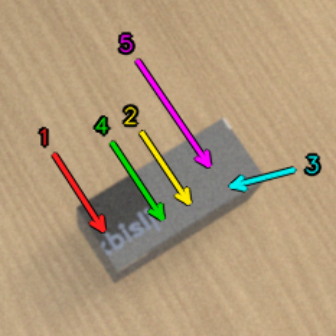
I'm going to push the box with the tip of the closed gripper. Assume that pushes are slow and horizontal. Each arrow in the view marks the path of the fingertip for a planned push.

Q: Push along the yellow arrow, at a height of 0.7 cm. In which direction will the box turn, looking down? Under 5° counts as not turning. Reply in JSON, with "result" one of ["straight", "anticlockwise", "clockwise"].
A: {"result": "clockwise"}
